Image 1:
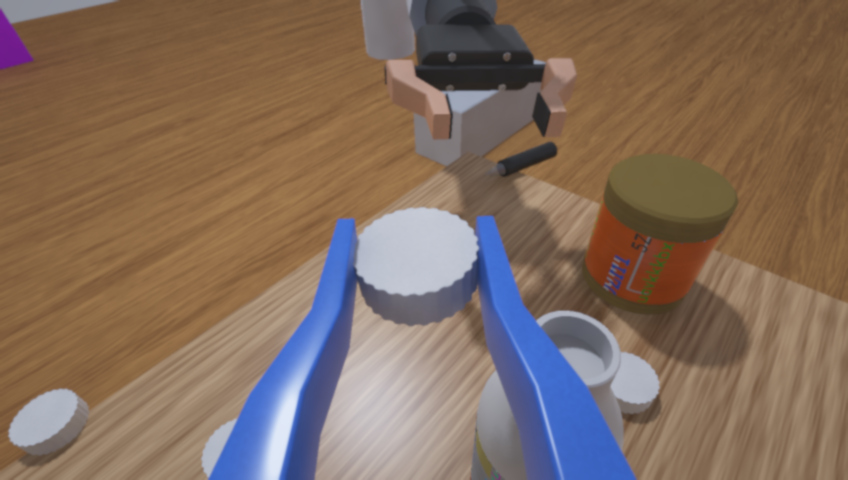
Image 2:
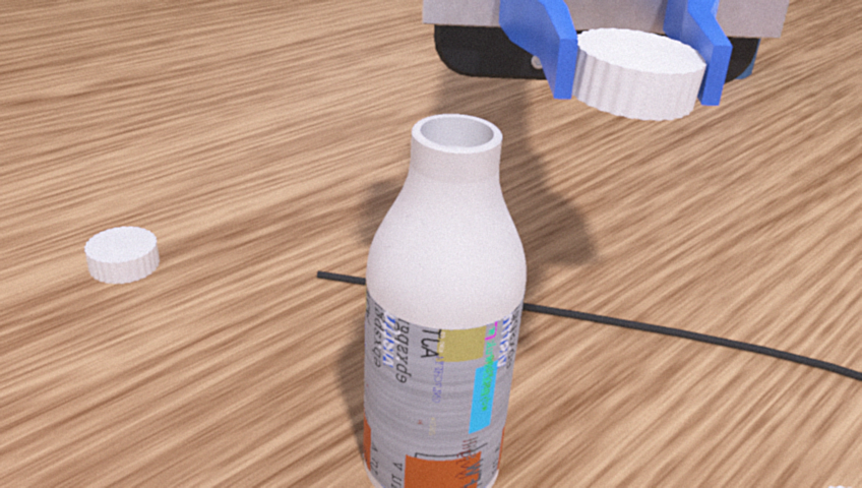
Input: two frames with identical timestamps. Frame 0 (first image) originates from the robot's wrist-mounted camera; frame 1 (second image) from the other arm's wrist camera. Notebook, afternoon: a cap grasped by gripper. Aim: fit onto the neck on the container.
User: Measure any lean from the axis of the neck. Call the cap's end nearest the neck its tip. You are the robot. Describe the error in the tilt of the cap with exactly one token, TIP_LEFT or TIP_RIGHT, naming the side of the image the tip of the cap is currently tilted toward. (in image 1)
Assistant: TIP_RIGHT
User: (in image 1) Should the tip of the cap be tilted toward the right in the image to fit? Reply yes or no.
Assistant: no
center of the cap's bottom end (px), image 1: (418, 277)
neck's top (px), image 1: (573, 345)
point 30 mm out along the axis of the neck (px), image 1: (601, 267)
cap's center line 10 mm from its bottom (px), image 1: (415, 249)
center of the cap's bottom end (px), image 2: (629, 94)
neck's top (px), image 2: (457, 131)
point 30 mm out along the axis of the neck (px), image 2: (466, 18)
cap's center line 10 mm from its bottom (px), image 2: (639, 54)
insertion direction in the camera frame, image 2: [-0.05, 0.84, 0.53]
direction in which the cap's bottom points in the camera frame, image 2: [-0.10, 0.84, 0.53]
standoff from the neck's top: 17.7 mm
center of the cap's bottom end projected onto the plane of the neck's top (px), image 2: (616, 160)
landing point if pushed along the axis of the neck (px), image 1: (421, 320)
